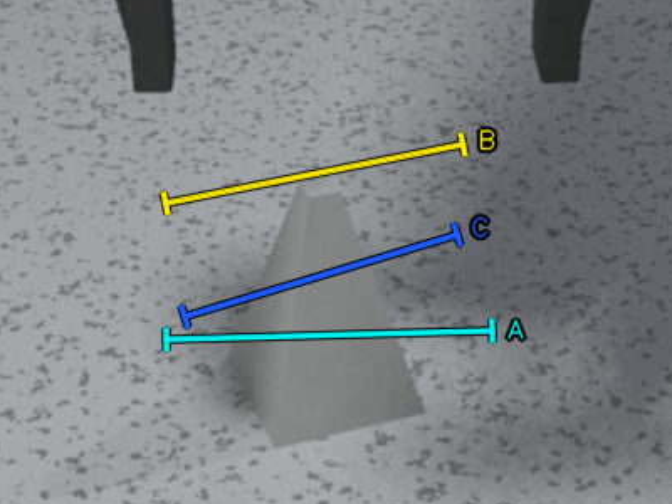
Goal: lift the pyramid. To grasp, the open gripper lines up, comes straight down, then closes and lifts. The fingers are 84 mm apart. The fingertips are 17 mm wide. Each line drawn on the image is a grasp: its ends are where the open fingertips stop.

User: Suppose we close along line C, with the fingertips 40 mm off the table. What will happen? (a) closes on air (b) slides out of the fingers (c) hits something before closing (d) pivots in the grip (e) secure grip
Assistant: e
